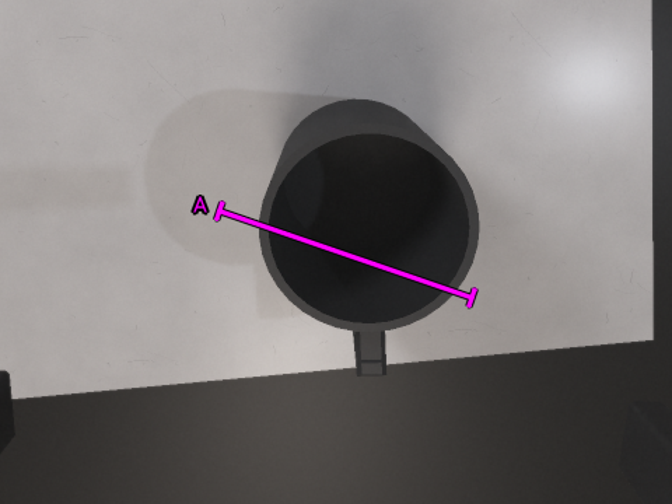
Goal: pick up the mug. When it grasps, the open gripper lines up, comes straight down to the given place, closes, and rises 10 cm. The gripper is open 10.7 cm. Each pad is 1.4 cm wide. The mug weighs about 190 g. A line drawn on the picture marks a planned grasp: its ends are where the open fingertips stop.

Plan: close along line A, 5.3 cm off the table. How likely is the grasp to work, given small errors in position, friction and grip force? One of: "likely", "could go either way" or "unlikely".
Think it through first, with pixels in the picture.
Open fingertips: (219, 211) and (471, 297)
Way in: clear.
The fingers overlap it by 2.2 cm from their tips.
Width at the pads: 7.1 cm
Once gripped, the pads press on it about 20° from head-on.
Weight: about 190 g
Center of mass: (360, 209), 1.3 cm horizontally from the middle of where it's gripped
The pads can hold that.
Answer: likely
